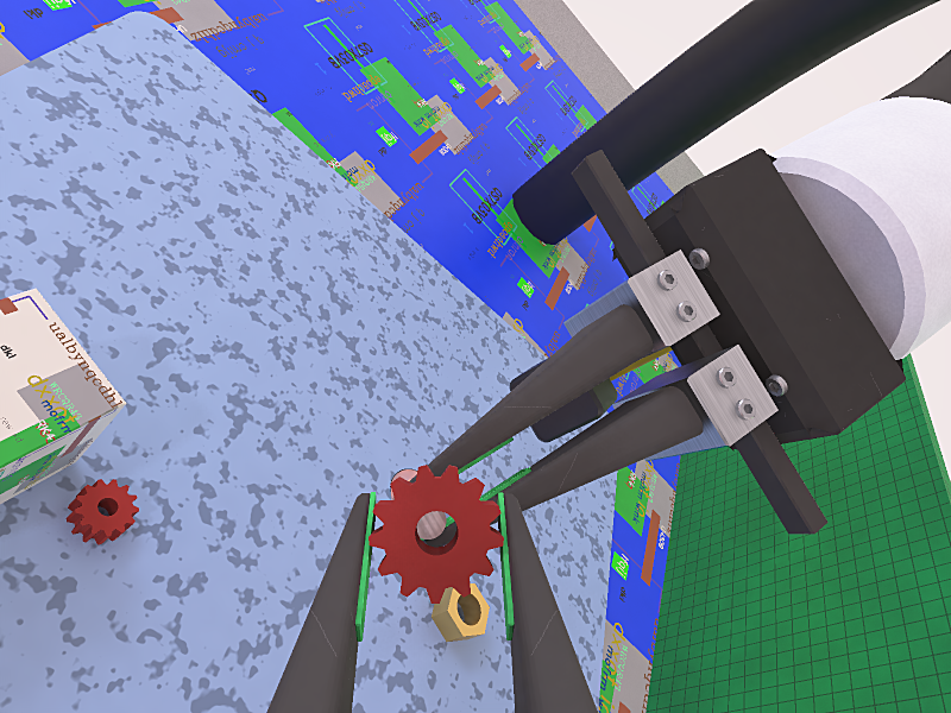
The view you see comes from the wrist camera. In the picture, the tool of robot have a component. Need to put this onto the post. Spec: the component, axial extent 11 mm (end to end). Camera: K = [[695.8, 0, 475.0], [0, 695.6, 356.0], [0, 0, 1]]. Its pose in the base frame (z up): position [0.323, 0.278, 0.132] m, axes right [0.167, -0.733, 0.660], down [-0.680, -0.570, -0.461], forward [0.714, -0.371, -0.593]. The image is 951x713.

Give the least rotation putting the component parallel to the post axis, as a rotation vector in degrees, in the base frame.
[3, 2, 2]
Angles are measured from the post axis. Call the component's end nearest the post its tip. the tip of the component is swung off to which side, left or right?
right
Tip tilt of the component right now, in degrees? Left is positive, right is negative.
-4°
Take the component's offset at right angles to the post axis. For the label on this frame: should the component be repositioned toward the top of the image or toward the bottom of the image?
Top
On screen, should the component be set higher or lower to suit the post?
higher
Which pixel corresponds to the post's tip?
(427, 520)
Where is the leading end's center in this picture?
(436, 526)
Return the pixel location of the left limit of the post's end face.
(409, 521)
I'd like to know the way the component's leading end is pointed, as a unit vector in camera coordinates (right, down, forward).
[-0.05, 0.14, 0.99]
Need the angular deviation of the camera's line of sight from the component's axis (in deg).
6°
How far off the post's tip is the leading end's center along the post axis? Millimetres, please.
Unclear from nearly end-on: roughly 0 to 4 mm. A side view would help.
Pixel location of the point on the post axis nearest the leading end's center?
(428, 521)
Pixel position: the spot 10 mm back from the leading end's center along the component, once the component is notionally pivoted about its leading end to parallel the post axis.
(440, 532)
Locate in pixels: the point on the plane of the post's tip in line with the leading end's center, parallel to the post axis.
(436, 526)
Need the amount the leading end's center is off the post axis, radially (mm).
1.9 mm
